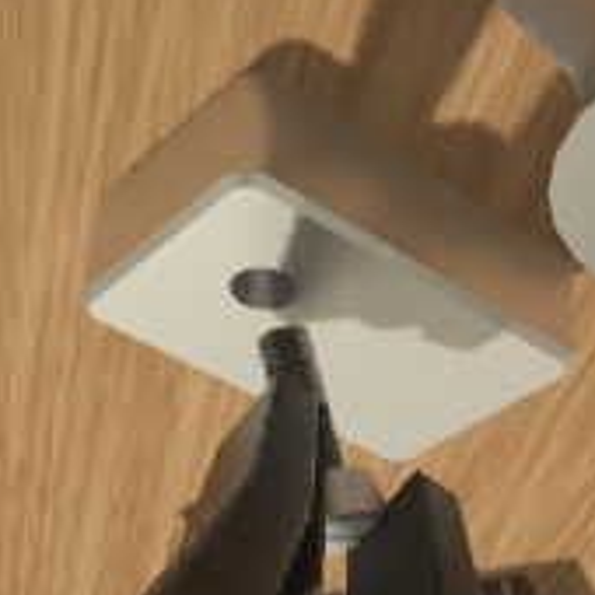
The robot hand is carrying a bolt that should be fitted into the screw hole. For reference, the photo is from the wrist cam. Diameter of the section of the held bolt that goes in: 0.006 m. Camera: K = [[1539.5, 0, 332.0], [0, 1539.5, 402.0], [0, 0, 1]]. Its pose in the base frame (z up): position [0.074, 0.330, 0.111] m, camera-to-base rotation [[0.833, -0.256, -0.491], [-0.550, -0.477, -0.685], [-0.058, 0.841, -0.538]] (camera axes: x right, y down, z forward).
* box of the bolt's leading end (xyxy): [255, 323, 308, 348]
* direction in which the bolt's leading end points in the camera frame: [-0.25, -0.90, 0.36]
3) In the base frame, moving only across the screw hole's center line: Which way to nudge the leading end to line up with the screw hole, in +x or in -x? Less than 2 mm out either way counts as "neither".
neither
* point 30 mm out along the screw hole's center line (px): [237, 543]
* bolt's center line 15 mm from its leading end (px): [316, 465]
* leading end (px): [282, 336]
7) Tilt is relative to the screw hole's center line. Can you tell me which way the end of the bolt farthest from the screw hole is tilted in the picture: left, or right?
Right
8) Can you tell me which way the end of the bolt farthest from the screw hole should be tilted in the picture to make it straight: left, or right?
Left
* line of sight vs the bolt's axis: 66°
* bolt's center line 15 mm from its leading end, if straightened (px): [270, 457]
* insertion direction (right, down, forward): [0.06, -0.84, 0.54]
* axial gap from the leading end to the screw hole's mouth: 3 mm
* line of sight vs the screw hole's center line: 53°
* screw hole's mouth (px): [263, 289]
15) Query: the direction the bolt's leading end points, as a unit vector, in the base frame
[-0.15, 0.32, -0.94]
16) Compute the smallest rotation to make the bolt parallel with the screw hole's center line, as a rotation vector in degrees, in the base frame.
[-19, -9, 0]
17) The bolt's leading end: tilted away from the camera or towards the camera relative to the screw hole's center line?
towards
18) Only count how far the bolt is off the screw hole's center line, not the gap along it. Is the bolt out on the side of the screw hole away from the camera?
Yes
